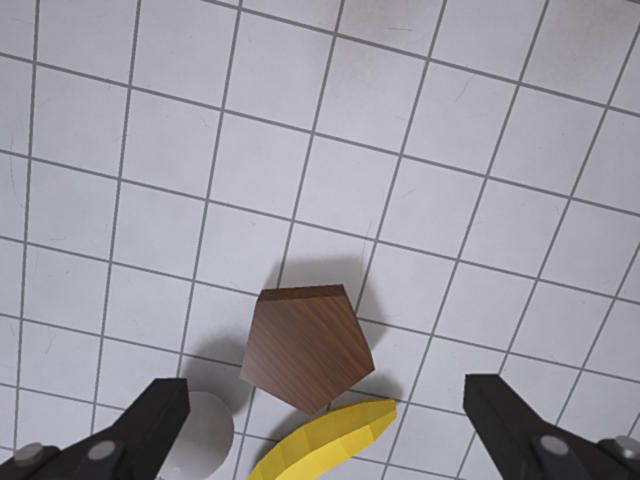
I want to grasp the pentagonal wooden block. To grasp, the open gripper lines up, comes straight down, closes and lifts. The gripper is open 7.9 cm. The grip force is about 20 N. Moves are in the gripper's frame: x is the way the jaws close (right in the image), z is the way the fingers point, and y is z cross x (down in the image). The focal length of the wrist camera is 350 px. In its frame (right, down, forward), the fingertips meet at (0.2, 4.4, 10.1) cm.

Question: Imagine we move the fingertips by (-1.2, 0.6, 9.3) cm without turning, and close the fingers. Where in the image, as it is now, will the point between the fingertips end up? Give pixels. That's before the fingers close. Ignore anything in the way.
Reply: (303, 292)

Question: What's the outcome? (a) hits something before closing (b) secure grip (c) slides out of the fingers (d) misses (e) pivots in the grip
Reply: b
